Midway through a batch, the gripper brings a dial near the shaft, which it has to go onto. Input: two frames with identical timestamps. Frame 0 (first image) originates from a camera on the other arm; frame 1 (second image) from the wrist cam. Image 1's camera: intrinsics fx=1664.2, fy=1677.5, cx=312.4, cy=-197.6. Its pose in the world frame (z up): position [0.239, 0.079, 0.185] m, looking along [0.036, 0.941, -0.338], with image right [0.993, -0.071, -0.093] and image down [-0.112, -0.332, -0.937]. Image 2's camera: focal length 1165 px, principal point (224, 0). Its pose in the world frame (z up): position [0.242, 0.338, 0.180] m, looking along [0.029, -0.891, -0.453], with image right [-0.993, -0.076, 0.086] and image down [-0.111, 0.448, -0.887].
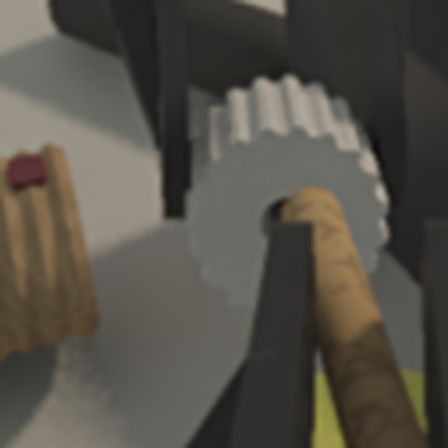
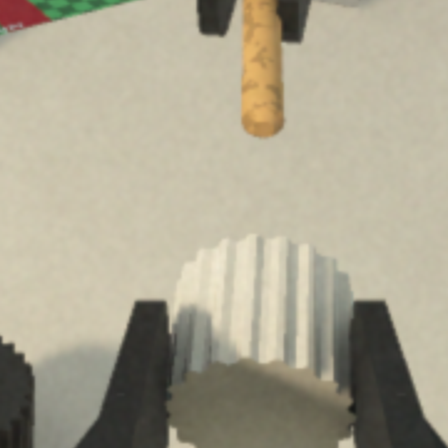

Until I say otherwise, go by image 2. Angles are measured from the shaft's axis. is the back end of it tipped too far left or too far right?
left
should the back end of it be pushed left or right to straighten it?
right
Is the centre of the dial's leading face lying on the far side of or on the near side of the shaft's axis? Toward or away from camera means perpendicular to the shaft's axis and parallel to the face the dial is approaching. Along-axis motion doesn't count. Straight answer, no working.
Far side
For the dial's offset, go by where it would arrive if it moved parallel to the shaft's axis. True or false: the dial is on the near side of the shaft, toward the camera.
False
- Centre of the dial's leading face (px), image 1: (288, 223)
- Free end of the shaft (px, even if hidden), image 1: (309, 210)
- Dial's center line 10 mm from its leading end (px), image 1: (283, 188)
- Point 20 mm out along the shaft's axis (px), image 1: (286, 136)
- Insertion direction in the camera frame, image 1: [0.13, 0.14, -0.98]
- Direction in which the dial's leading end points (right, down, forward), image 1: [0.08, 0.14, -0.99]
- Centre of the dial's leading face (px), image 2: (265, 293)
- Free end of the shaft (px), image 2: (263, 129)
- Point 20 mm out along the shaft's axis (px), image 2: (264, 251)
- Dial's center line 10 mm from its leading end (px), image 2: (261, 364)
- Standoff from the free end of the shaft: 18.8 mm
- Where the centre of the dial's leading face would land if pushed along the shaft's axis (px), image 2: (263, 178)
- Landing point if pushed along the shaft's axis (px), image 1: (310, 302)
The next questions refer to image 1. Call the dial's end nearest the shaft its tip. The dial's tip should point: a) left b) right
b
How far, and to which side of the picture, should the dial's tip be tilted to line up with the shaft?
2.8° to the right
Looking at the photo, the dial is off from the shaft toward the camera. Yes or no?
No
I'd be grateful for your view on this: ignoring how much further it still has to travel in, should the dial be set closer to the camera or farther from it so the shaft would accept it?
closer
